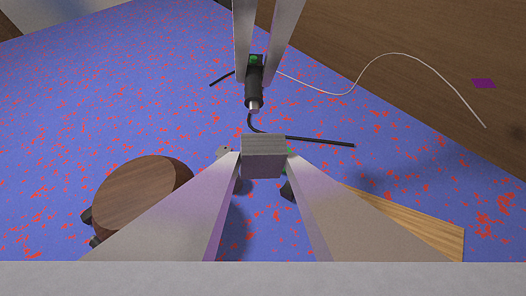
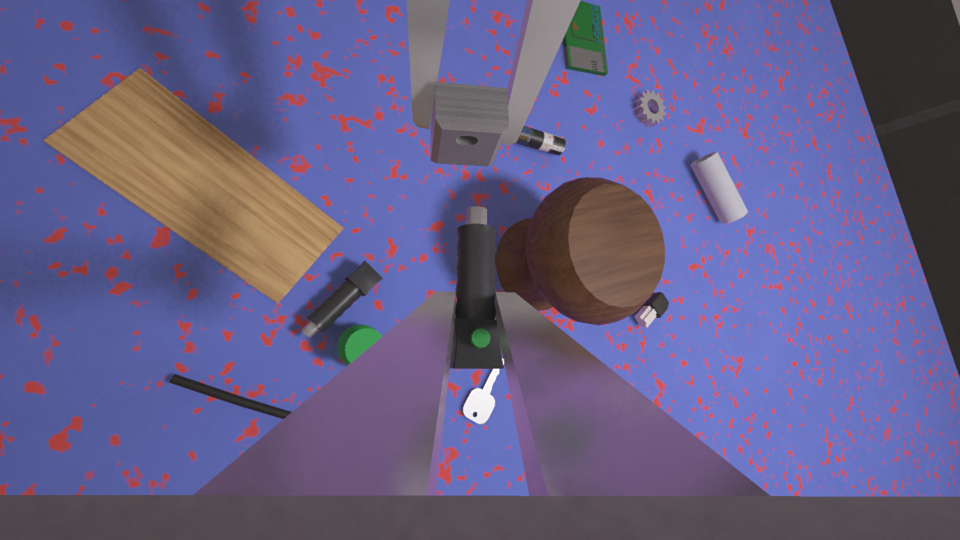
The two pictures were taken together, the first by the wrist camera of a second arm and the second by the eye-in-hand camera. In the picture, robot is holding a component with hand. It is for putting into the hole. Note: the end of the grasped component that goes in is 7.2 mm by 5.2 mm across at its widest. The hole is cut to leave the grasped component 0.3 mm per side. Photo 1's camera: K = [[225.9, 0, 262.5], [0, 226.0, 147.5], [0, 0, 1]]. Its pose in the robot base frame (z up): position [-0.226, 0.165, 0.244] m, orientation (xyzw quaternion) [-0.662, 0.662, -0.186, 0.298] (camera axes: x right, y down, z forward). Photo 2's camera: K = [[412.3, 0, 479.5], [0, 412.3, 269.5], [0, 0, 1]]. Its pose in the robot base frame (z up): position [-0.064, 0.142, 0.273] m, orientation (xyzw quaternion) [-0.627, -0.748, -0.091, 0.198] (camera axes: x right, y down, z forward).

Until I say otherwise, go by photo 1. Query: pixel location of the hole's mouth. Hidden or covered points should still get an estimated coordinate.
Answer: [262, 138]
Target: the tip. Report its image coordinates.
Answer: [254, 111]
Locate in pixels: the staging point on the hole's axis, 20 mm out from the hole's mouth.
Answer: [259, 114]
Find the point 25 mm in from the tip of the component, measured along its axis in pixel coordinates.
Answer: [253, 86]
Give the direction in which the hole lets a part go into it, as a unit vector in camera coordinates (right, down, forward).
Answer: [0.09, 0.83, -0.55]
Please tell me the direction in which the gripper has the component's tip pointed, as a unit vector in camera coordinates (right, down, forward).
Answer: [0.05, 0.83, -0.56]
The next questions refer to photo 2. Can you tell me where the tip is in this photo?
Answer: [476, 209]
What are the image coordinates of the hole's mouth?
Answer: [467, 140]
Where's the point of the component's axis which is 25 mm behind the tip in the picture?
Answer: [475, 279]
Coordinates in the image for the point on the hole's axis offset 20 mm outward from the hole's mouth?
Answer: [468, 192]
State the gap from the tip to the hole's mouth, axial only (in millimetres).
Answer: 24.9
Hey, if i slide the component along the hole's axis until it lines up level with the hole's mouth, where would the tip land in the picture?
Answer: [474, 145]
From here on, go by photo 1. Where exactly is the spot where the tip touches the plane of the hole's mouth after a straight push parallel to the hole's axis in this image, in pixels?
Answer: [257, 141]
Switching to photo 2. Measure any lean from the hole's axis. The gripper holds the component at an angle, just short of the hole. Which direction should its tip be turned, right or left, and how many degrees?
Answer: Left, 2 degrees
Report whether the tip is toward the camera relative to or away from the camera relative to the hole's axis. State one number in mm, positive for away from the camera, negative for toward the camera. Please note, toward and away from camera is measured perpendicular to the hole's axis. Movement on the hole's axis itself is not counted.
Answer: +3.2
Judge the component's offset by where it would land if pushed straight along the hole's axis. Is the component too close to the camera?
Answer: No.
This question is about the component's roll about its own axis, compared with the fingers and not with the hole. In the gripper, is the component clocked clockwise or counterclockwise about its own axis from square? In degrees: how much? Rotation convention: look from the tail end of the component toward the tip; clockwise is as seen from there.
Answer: 8° clockwise
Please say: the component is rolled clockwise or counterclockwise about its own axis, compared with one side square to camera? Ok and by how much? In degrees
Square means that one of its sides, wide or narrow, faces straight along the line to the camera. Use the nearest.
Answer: 10° clockwise
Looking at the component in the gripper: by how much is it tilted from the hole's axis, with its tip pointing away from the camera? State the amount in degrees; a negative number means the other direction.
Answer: 0
